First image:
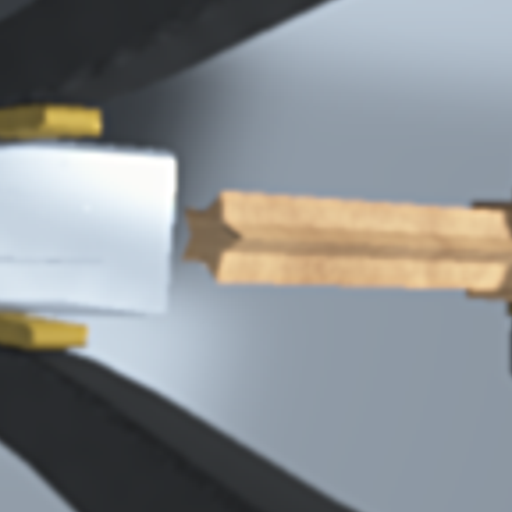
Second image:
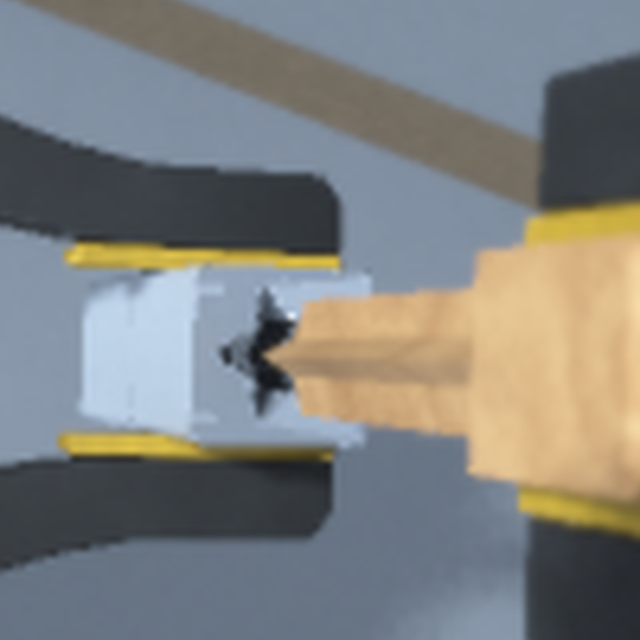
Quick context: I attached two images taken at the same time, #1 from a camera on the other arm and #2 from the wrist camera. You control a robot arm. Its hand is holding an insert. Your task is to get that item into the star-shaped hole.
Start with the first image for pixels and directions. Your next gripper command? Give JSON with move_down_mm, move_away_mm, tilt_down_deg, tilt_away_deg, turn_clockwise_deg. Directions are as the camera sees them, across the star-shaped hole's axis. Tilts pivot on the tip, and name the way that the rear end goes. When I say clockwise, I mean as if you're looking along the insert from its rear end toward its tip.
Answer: {"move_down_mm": 0.0, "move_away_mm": 0.2, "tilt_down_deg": 0, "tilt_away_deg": 0, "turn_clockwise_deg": 0}
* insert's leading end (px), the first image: (205, 236)
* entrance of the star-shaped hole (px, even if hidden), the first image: (114, 231)
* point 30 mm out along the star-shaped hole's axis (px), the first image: (340, 242)
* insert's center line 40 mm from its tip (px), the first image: (474, 249)
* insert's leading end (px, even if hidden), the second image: (319, 358)
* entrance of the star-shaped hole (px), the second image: (282, 356)
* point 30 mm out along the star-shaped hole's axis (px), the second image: (403, 360)
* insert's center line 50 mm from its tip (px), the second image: (593, 366)
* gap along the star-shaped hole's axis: 11 mm
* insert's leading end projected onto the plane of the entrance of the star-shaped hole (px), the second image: (280, 356)
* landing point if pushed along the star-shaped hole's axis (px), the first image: (116, 231)
